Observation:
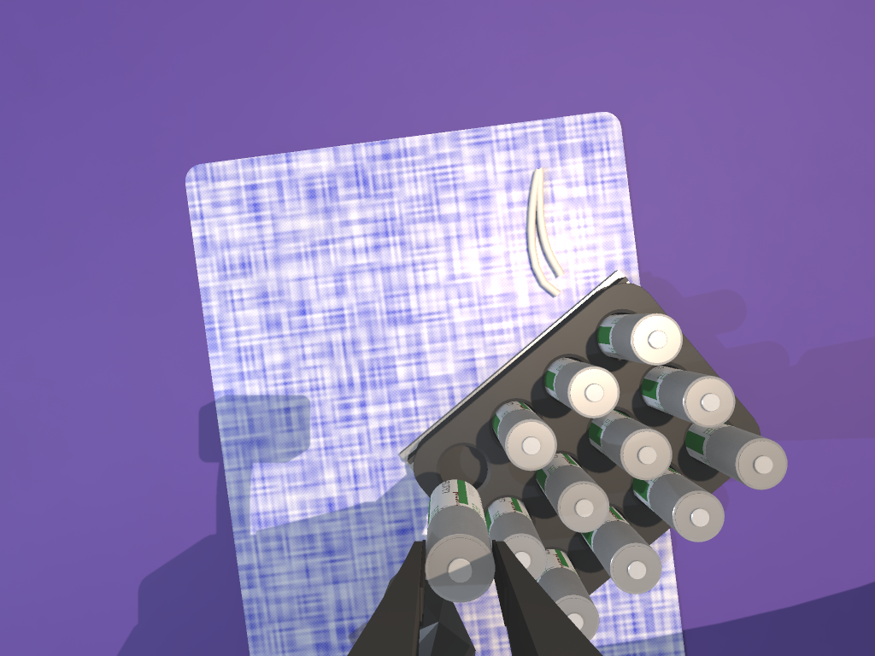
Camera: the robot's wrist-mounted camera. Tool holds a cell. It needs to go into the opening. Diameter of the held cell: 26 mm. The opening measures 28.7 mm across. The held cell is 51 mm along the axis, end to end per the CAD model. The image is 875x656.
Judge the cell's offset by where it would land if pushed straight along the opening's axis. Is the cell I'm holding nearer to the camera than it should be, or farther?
It's farther than it should be.

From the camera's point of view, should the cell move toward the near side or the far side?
Toward the near side.

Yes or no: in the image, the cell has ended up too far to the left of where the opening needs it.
Yes

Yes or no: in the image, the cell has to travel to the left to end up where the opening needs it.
No
